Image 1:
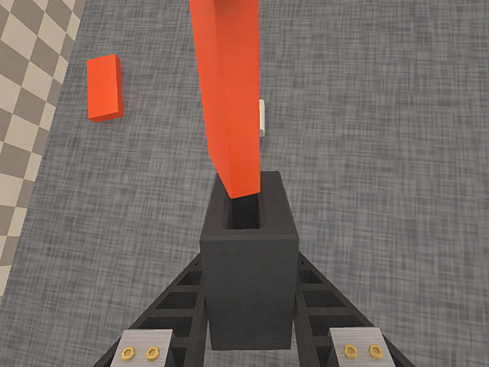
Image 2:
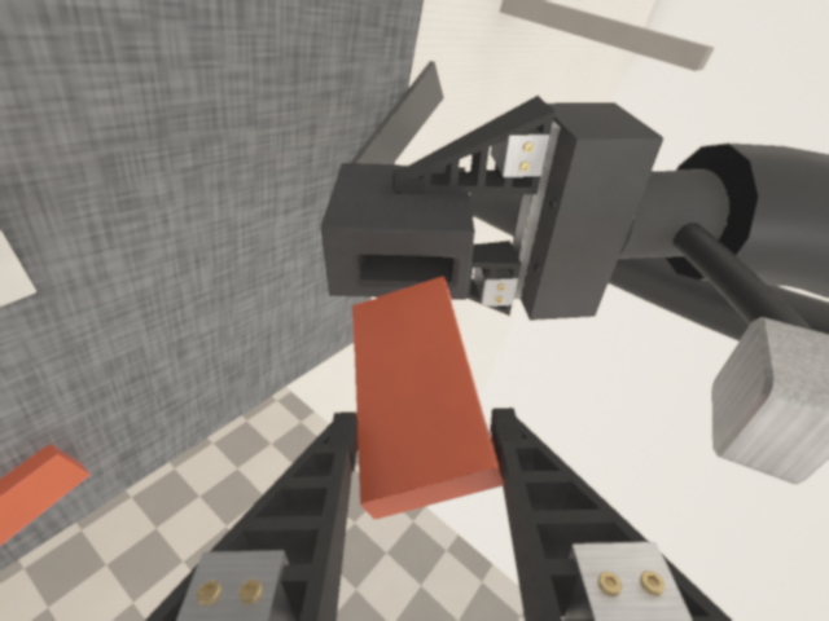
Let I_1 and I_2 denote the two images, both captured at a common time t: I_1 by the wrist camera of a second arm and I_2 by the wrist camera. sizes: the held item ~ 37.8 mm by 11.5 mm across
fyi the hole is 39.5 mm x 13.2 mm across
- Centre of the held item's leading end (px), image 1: [231, 170]
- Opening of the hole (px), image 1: [243, 200]
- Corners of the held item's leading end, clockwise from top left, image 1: [208, 153], [232, 149], [261, 192], [230, 199]
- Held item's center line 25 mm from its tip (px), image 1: [226, 111]
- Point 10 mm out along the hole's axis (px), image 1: [243, 179]
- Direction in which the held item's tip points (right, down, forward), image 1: [0.04, 0.83, 0.55]
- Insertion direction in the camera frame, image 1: [0.02, 0.90, 0.43]
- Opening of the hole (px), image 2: [405, 271]
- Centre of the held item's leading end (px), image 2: [401, 301]
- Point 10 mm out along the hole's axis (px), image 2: [405, 286]
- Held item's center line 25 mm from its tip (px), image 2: [409, 347]
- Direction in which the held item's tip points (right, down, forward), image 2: [-0.13, -0.67, 0.73]
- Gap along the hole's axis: 13.4 mm
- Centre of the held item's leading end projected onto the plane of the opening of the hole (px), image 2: [402, 280]
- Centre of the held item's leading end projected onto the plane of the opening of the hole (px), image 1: [232, 198]

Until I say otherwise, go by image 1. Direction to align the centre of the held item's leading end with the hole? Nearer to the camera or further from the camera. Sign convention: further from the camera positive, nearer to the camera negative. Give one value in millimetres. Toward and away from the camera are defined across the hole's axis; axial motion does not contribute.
-1.4

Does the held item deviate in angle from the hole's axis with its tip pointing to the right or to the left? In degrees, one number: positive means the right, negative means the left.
1

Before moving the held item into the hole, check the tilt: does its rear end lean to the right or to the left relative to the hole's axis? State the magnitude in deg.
1 deg left

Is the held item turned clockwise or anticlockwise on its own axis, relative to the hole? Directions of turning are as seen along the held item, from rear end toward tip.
Anticlockwise

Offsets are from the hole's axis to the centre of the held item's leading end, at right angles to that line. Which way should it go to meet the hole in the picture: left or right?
Right

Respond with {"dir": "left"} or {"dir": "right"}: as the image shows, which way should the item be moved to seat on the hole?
{"dir": "right"}

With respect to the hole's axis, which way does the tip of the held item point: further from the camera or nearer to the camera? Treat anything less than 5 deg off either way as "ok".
Further

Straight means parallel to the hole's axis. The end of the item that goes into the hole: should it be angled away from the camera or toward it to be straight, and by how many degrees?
Toward the camera, 8°

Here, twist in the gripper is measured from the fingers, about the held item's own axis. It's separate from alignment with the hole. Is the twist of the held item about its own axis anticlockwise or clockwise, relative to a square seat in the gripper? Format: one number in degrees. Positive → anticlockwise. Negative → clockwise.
15

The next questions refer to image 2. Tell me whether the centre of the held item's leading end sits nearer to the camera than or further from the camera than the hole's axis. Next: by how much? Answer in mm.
4.9 mm further

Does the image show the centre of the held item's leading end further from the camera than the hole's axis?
Yes

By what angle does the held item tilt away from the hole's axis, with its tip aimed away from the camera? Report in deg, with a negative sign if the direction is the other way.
-1
